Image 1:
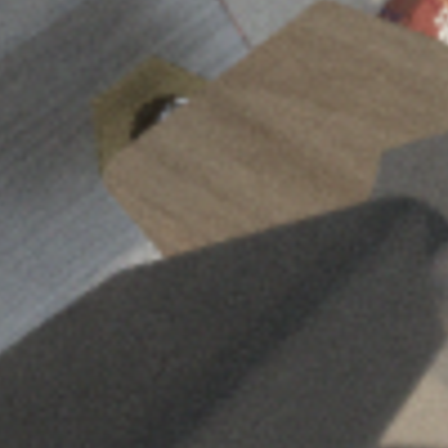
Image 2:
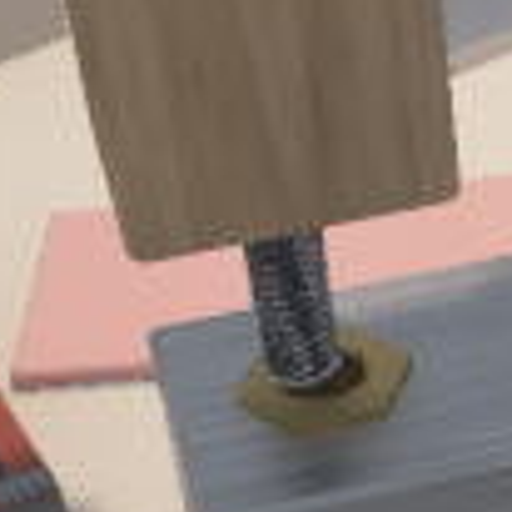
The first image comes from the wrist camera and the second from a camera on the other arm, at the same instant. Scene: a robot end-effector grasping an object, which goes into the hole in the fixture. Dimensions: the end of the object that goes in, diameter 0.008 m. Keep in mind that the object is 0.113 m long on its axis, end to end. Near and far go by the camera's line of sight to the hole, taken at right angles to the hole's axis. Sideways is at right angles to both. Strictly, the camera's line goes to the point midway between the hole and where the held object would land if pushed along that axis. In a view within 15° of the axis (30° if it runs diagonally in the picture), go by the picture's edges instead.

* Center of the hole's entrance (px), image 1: [167, 133]
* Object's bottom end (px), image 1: [186, 128]
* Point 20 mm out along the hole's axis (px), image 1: [256, 183]
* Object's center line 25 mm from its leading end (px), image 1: [301, 192]
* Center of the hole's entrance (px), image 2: [323, 372]
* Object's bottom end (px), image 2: [302, 365]
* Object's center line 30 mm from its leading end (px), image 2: [257, 83]
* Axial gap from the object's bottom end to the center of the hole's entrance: 1.0 mm
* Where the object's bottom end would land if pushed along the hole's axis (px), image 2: [304, 374]
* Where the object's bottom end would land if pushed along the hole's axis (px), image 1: [182, 126]
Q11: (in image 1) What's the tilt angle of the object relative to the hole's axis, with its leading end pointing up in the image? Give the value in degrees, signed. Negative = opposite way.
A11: 0
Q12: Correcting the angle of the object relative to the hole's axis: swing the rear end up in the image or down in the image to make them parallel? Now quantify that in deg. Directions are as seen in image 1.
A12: 0 degrees
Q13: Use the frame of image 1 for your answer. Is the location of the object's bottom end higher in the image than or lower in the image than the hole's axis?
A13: Higher
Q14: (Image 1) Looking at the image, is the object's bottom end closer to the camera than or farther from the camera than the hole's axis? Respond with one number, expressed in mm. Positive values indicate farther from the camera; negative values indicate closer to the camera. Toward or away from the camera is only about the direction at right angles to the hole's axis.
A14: +1.2
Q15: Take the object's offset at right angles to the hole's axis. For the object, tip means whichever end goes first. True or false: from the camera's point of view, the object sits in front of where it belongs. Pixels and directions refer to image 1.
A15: False
